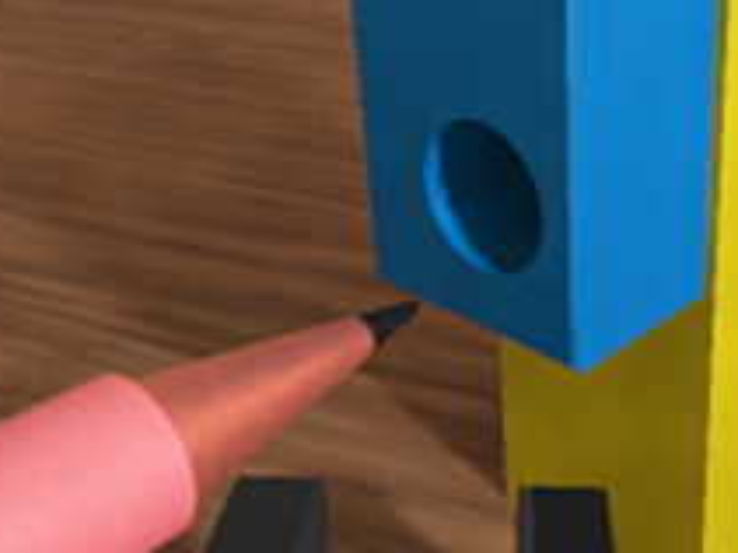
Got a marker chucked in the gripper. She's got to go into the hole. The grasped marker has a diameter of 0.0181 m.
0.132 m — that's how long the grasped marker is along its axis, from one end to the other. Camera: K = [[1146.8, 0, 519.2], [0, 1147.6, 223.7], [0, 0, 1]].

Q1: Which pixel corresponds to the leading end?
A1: (415, 306)
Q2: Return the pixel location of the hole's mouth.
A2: (482, 198)
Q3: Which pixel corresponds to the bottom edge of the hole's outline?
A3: (518, 273)
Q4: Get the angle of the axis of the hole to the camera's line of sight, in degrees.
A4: 51°
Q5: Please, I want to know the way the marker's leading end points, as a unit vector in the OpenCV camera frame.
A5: [0.59, -0.30, 0.75]
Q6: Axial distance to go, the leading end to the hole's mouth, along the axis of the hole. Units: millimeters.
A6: 11 mm
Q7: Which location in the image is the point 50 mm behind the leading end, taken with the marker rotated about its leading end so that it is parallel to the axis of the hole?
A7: (55, 492)
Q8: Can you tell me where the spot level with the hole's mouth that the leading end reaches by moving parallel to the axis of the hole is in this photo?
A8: (472, 276)
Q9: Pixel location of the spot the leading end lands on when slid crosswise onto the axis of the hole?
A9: (422, 225)
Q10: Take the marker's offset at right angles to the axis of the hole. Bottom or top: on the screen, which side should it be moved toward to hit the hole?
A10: top
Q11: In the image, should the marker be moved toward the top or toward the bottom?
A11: Top
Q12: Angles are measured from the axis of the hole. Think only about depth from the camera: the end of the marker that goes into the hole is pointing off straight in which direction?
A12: Away from the camera
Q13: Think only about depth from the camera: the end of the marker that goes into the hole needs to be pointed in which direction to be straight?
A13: Toward the camera
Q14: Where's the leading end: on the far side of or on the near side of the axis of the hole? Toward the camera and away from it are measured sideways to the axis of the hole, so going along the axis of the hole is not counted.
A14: far side
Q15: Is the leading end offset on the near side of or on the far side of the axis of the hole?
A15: far side
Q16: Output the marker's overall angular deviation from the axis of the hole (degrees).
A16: 8°
